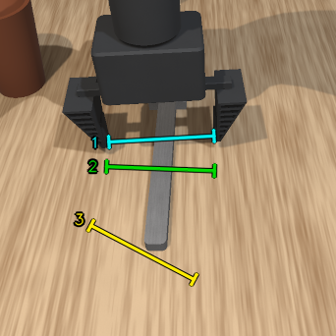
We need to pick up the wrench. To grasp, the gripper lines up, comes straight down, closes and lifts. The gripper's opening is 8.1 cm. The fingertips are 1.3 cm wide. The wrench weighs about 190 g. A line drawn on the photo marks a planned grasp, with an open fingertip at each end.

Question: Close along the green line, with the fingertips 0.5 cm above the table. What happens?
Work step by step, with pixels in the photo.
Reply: Open fingertips: (106, 166) and (214, 170)
Way in: clear.
The fingers overlap it by 0.3 cm from their tips.
Width at the pads: 1.4 cm
Once gripped, the pads press on it head-on.
Weight: about 190 g
Center of mass: (164, 143), 2.7 cm horizontally from the middle of where it's gripped
The pads can hold that.
Answer: It's held firmly, and lifts cleanly.
